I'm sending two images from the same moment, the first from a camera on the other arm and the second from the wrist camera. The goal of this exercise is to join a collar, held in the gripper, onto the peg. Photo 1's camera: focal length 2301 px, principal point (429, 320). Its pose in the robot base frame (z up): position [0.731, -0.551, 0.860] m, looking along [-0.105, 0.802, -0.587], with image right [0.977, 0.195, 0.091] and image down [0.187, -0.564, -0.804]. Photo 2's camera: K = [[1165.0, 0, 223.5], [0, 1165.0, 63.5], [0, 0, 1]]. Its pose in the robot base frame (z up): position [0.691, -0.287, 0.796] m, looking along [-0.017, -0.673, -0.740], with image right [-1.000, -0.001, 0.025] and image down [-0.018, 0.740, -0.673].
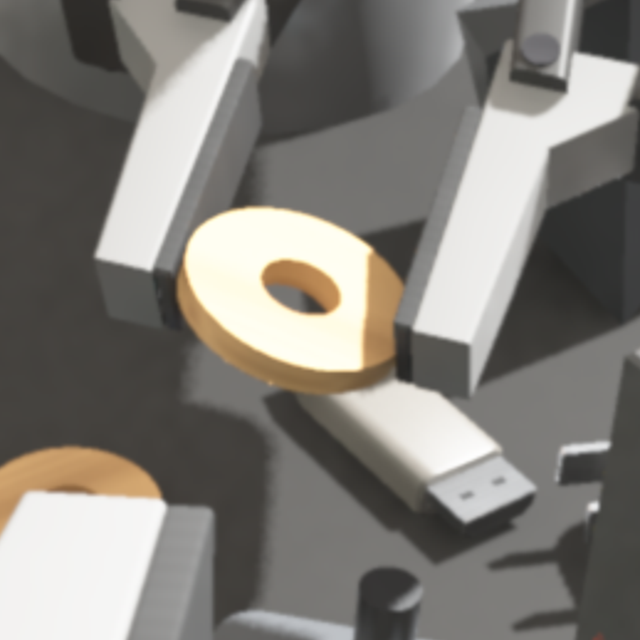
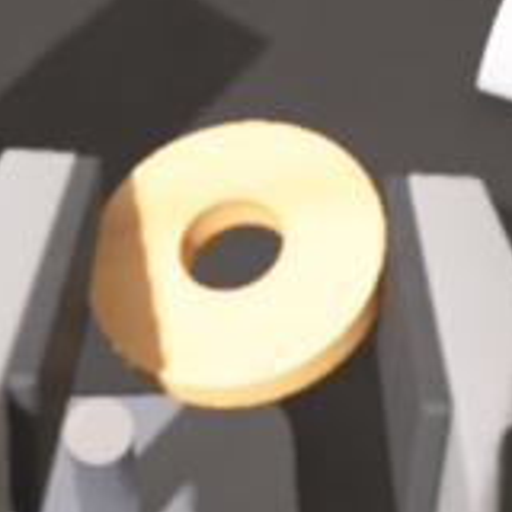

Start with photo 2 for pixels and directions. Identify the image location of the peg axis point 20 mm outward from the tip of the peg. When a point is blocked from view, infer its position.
(88, 344)
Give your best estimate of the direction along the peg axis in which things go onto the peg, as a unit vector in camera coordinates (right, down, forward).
[-0.02, 0.67, 0.74]
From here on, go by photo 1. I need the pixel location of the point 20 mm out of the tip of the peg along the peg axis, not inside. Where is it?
(403, 461)
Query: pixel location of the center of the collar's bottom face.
(290, 313)
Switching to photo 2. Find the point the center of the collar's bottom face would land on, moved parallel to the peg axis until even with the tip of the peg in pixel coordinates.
(230, 443)
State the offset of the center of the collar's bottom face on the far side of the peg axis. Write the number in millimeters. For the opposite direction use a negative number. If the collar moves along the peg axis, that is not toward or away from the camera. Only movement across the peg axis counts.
-2.4
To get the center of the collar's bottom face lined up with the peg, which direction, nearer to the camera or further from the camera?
further
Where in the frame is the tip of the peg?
(99, 430)
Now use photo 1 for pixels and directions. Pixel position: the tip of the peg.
(390, 588)
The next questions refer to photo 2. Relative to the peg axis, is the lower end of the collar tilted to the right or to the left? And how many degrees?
right, 15°
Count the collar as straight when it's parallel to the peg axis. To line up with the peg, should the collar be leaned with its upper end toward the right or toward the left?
Its upper end should be leaned toward the right.
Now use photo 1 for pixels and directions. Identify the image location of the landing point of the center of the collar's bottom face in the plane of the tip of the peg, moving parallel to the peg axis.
(273, 556)
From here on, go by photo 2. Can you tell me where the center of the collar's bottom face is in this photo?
(241, 267)
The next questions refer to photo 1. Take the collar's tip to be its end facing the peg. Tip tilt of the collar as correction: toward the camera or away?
As correction, the tip should be tilted 2° toward the camera.
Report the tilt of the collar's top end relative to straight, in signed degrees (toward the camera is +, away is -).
+2°
